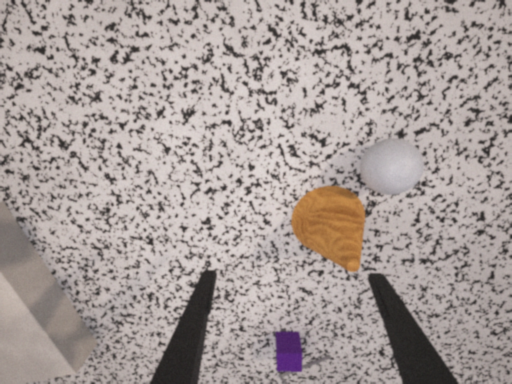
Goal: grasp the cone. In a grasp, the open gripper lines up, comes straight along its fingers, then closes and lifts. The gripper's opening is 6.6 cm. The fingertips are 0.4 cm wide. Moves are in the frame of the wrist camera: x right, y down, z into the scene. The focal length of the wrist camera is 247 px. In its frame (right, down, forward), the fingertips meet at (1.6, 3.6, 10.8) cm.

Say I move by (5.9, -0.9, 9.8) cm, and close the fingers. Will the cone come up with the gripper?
No
